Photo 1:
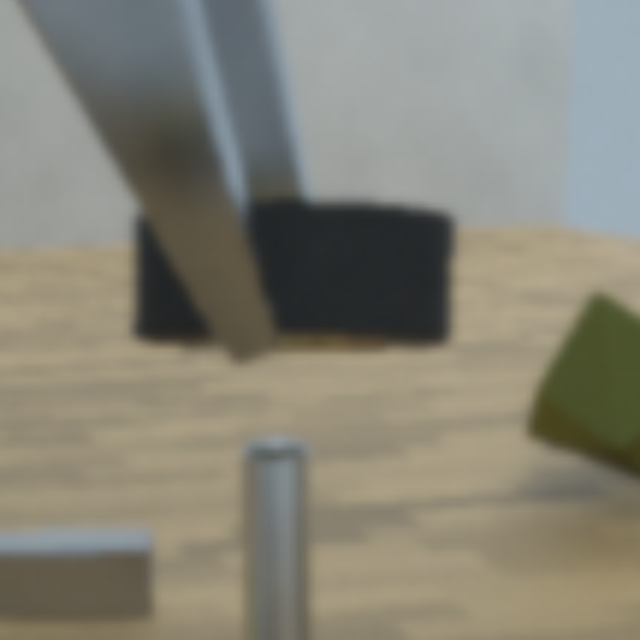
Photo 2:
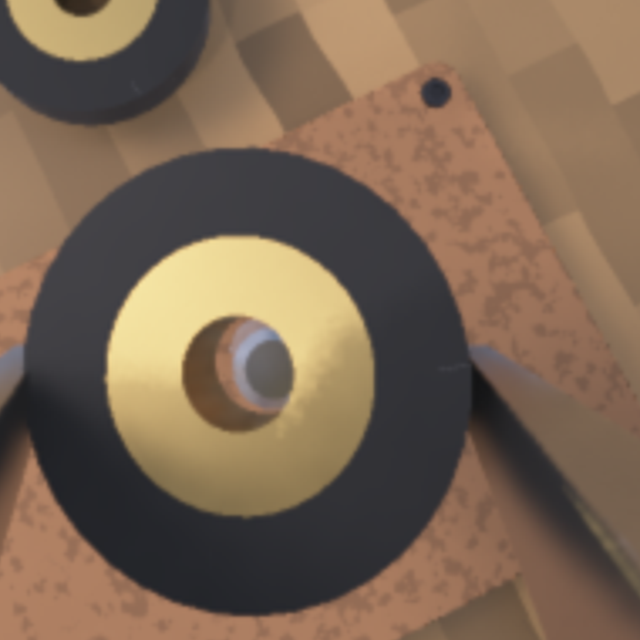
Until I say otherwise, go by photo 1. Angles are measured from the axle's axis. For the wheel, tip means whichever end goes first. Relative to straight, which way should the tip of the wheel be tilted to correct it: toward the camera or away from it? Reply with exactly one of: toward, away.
away
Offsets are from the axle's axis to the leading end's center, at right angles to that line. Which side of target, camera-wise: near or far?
Far.
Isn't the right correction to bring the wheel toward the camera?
Yes
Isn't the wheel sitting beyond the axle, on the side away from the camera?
Yes
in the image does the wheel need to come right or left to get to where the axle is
left
